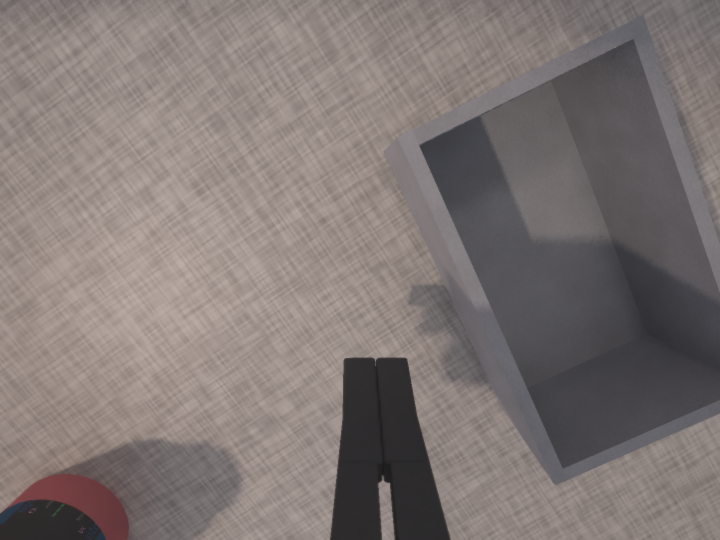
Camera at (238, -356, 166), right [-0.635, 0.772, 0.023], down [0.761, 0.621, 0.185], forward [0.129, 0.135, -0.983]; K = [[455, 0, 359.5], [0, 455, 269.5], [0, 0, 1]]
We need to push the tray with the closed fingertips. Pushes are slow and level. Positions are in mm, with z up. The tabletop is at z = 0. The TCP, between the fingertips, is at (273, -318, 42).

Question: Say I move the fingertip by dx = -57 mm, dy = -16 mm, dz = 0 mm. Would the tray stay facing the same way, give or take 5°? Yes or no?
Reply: No
